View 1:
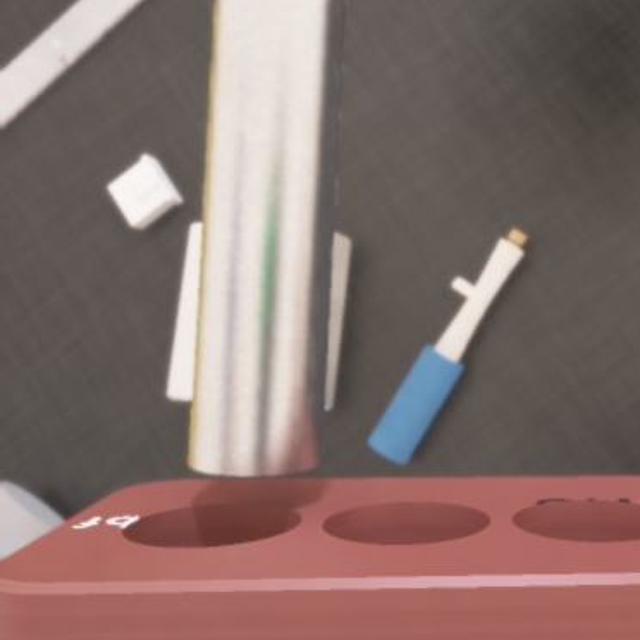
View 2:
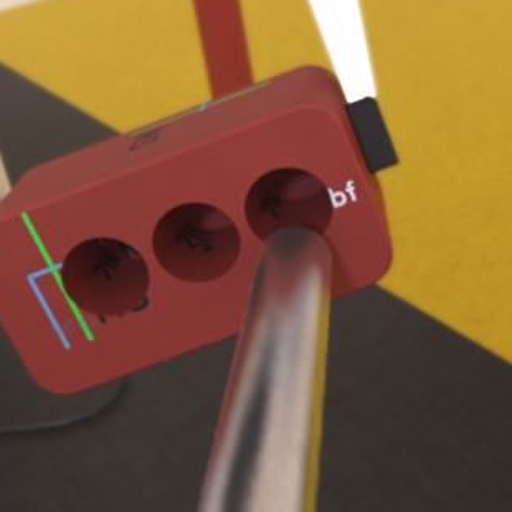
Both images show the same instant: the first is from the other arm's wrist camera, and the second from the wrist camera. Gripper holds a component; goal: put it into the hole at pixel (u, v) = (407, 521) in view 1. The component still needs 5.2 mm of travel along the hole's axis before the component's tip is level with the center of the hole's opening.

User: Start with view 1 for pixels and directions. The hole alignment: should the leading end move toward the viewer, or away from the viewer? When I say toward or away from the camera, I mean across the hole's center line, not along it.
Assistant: Toward
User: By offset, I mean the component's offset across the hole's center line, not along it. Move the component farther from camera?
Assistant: No
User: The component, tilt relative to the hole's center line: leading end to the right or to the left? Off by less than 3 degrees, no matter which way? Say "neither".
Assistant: neither
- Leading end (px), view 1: (256,461)
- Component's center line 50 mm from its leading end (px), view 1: (278,69)
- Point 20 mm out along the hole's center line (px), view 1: (410,350)
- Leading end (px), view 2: (295,260)
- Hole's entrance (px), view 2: (196,243)
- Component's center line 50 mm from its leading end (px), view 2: (275,393)
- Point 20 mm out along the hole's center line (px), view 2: (183,285)
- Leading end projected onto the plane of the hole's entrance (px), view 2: (295,250)
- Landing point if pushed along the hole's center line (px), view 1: (255,502)
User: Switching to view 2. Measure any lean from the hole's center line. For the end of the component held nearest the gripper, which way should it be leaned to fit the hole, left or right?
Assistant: right
